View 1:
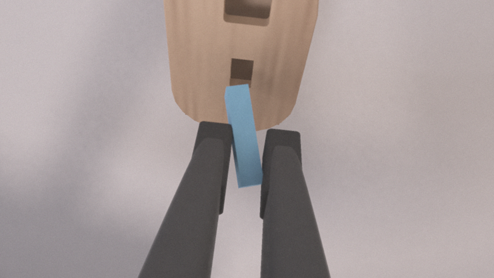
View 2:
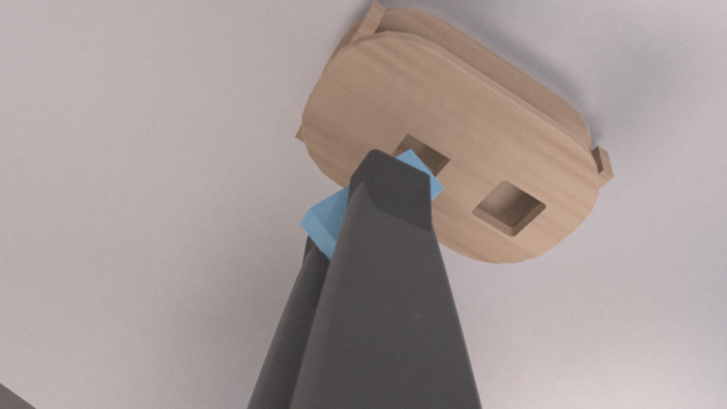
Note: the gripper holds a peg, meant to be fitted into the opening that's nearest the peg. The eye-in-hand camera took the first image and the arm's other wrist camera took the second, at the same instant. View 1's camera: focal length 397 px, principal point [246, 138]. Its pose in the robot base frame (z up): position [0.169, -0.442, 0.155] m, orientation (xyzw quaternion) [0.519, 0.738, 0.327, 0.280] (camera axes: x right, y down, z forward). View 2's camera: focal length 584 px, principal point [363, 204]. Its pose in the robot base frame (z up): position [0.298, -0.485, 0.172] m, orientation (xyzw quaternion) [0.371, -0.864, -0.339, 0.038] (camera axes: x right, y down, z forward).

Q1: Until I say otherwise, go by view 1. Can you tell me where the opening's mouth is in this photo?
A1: [241, 73]
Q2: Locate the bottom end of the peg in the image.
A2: [235, 90]
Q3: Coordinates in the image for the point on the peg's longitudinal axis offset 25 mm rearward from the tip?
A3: [248, 171]
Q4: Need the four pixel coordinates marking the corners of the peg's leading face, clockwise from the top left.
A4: [226, 86], [248, 84], [244, 94], [224, 96]
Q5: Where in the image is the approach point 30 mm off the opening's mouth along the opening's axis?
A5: [232, 147]
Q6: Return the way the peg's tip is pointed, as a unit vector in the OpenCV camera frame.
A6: [-0.15, -0.98, 0.14]
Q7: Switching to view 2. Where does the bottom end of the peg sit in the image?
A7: [420, 175]
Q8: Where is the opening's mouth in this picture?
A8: [420, 157]
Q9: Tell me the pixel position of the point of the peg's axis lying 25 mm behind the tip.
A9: [338, 228]
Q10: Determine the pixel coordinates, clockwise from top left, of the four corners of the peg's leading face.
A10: [410, 148], [444, 187], [430, 202], [398, 164]
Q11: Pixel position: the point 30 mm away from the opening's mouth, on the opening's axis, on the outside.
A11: [403, 243]
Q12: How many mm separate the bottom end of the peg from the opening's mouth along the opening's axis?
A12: 8 mm
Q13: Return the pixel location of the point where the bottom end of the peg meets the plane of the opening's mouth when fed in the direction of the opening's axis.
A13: [424, 154]
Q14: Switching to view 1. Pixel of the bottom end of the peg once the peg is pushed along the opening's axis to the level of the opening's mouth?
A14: [238, 72]
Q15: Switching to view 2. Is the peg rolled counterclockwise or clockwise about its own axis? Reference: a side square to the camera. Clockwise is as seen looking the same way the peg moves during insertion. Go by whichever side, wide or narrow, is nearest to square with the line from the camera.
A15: Counterclockwise
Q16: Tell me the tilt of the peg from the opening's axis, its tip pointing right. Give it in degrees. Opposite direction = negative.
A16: +33
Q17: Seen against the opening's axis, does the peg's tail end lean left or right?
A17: Left
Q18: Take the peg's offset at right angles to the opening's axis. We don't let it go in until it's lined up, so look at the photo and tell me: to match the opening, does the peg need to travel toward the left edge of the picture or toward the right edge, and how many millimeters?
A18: Toward the left edge, 1 mm
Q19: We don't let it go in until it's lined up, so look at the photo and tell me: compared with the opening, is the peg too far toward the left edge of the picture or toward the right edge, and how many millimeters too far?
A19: Toward the right edge, 1 mm
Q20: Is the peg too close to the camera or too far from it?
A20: Too close
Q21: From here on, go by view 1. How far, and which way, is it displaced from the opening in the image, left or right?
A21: 1 mm left
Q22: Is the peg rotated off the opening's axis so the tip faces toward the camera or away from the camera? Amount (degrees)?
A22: Toward, 30°
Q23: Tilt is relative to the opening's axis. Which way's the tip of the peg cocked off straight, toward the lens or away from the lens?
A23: Toward
